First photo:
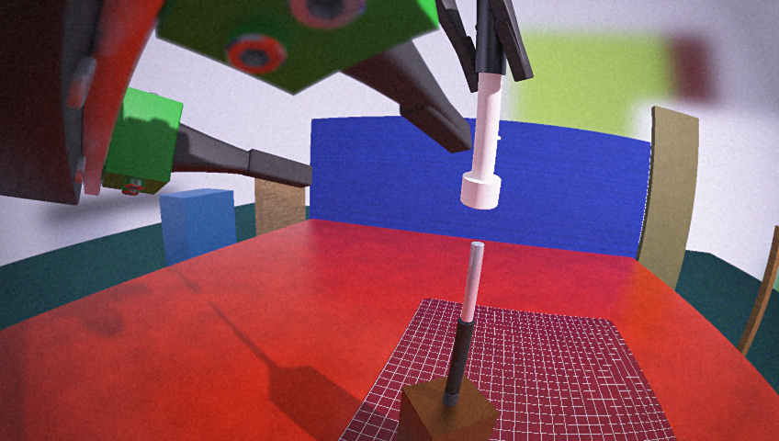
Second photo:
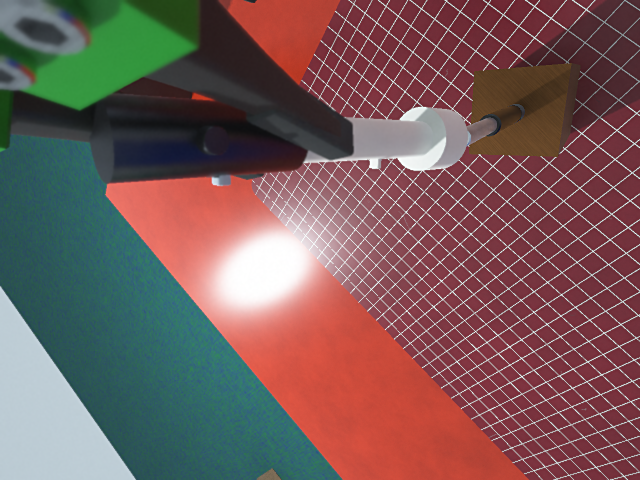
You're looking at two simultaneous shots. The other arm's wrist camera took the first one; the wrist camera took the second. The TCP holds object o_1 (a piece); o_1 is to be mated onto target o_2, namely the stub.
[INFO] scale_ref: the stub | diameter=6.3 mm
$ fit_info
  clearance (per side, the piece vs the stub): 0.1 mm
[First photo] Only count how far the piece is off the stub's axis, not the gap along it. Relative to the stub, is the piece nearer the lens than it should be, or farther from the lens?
Nearer

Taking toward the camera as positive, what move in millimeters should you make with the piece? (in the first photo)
-1.8 mm

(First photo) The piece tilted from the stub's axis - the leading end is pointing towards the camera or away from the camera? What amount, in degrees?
15 degrees away

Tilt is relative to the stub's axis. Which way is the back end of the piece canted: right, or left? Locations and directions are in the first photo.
It's canted right.

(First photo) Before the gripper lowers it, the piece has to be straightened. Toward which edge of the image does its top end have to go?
Left

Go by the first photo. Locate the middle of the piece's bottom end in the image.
(478, 201)

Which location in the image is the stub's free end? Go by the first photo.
(477, 243)

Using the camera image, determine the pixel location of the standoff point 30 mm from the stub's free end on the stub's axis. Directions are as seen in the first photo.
(484, 178)

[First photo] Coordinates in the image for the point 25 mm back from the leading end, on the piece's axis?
(485, 147)

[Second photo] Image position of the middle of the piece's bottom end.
(441, 139)

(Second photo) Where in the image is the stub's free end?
(461, 138)

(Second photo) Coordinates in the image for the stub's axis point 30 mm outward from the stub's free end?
(430, 153)

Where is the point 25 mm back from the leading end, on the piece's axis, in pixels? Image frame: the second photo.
(387, 139)

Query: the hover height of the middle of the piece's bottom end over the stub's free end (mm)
19.6

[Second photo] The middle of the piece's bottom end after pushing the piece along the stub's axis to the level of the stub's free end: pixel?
(460, 131)

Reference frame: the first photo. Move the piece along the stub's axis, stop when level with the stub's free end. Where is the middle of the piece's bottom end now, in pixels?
(474, 243)
